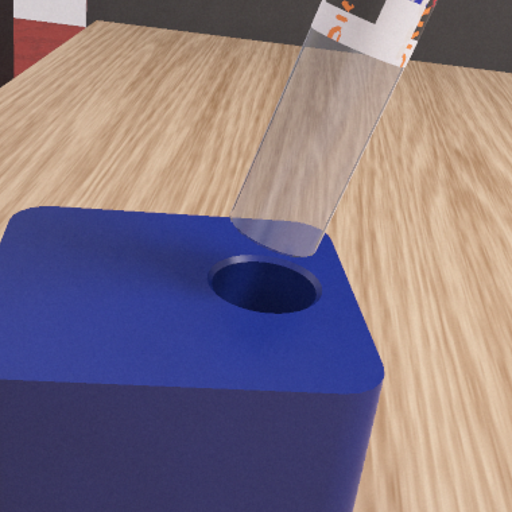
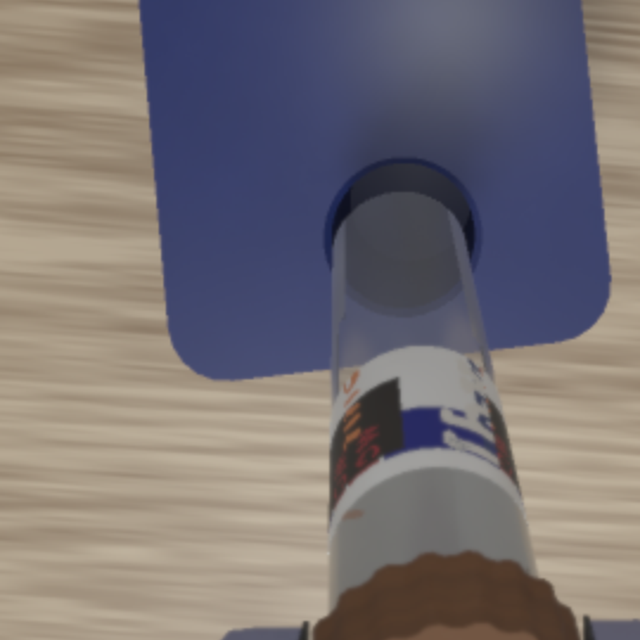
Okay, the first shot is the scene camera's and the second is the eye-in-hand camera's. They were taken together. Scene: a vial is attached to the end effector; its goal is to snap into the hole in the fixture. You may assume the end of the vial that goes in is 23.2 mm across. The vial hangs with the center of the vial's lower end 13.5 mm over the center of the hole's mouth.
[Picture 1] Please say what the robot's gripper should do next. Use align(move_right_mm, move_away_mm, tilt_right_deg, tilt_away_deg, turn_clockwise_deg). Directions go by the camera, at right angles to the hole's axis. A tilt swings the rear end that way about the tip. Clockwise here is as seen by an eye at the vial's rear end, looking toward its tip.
align(0.1, 0.2, -16, -7, 0)
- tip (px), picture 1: x=271, y=235
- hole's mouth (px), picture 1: x=264, y=282
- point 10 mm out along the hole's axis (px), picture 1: x=269, y=247
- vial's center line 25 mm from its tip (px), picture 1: x=312, y=144
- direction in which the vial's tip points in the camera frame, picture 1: [-0.37, 0.86, 0.34]
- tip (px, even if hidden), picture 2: x=399, y=250
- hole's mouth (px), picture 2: x=403, y=236
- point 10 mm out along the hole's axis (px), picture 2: x=401, y=247
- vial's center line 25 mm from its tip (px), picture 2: x=407, y=326
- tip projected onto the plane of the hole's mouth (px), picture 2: x=402, y=236
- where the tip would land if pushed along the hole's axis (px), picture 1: x=264, y=282
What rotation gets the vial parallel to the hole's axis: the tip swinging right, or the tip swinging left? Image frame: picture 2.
right
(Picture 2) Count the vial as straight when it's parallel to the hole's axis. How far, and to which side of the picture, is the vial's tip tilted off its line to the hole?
5° to the left
